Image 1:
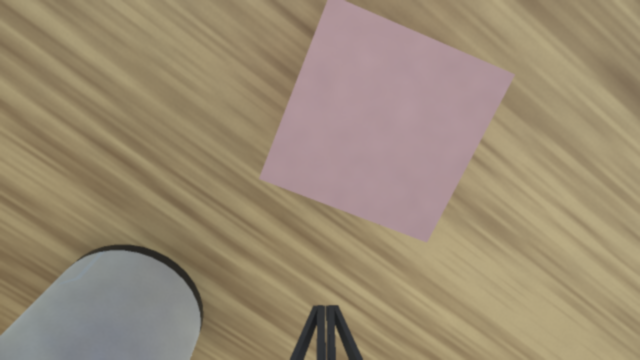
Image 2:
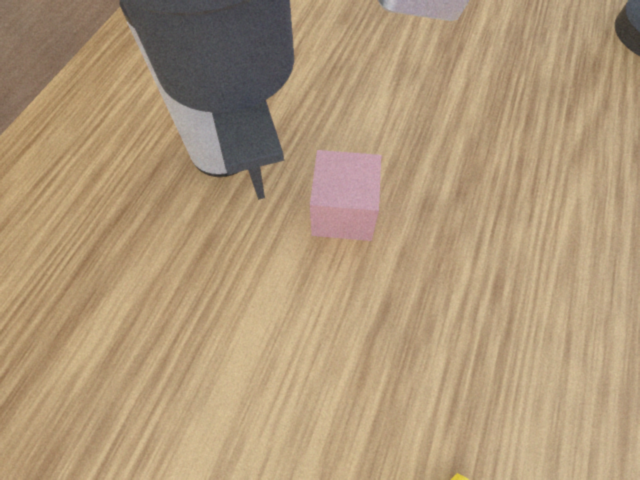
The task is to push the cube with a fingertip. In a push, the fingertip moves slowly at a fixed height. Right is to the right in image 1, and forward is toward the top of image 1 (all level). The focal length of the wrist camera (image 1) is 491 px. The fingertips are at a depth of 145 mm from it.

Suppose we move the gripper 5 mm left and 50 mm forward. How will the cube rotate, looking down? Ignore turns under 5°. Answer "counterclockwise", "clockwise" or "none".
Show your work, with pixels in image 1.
The push goes from [325, 312] to [306, 148].
In image 1, it goes mostly up.
The center of mass is at [373, 110]. Projected to the push's height, it's at [376, 117].
The push's line passes left of the center of mass.
Pushing up, left of the center of mass, turns it clockwise.
Answer: clockwise

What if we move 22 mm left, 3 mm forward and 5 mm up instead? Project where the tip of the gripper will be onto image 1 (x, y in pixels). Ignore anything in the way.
[249, 313]

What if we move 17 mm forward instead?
[325, 261]
